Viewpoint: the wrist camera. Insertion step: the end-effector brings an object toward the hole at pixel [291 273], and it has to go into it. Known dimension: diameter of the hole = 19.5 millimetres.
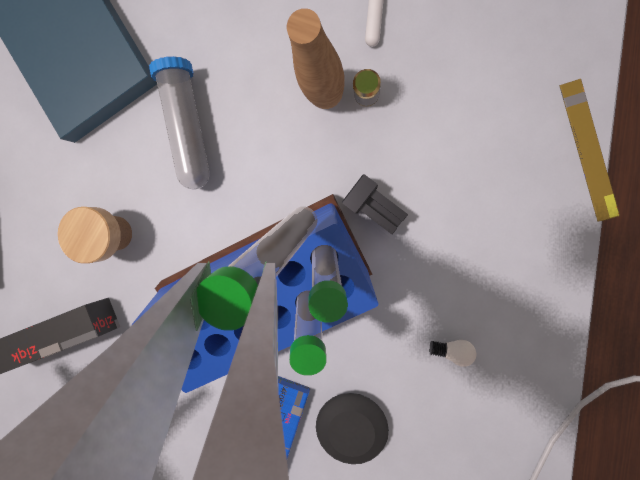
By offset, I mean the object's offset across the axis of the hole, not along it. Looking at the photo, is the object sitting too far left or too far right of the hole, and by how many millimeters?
Too far right, 5 mm
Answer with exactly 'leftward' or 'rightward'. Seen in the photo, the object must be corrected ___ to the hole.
leftward
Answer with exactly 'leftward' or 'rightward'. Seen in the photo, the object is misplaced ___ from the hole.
rightward
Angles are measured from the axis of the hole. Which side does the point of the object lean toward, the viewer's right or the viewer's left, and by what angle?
The viewer's right, 13°
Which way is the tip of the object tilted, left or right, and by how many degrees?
Right, 13 degrees
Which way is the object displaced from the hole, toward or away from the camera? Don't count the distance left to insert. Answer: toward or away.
toward
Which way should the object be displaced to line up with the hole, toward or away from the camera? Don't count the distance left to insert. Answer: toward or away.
away
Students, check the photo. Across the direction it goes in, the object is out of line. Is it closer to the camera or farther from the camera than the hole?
Closer
